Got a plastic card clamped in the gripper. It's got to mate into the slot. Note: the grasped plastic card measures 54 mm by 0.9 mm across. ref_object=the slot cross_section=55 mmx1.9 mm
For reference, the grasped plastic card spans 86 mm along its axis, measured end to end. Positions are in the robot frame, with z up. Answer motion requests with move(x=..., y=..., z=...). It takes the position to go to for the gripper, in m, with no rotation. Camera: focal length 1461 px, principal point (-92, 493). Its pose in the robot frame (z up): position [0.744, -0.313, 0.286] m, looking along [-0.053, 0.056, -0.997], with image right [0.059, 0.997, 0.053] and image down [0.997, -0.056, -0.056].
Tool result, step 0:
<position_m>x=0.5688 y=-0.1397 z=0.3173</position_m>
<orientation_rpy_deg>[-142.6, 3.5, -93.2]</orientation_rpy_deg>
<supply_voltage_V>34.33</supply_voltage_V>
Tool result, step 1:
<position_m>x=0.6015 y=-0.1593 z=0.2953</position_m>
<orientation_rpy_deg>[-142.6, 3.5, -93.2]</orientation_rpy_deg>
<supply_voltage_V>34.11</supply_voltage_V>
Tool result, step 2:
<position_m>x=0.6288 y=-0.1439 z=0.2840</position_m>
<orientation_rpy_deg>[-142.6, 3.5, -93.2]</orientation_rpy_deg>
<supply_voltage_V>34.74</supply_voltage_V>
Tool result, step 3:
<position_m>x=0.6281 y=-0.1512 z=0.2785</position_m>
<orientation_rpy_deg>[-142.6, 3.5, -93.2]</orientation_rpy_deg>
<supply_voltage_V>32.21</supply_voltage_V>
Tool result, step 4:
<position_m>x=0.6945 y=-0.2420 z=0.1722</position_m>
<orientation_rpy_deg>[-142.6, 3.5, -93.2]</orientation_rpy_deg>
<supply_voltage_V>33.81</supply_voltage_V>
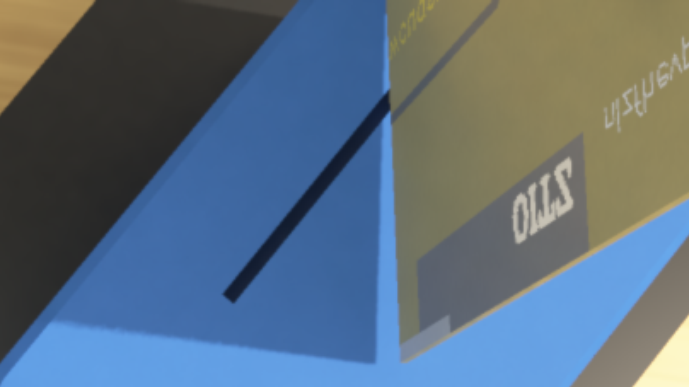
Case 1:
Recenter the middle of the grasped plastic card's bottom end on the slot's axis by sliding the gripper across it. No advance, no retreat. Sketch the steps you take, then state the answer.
Now at x=0.6945 y=-0.2420 z=0.1722
Move by x=-0.0029 y=-0.0038 z=0.0000
x: 0.6945 - 0.0029 = 0.6916
y: -0.2420 - 0.0038 = -0.2458
z: 0.1722 + 0.0000 = 0.1722
Final answer: move(x=0.6916, y=-0.2458, z=0.1722)

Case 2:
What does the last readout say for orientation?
[-142.6, 3.5, -93.2]

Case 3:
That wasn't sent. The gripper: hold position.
move(x=0.6945, y=-0.2420, z=0.1722)
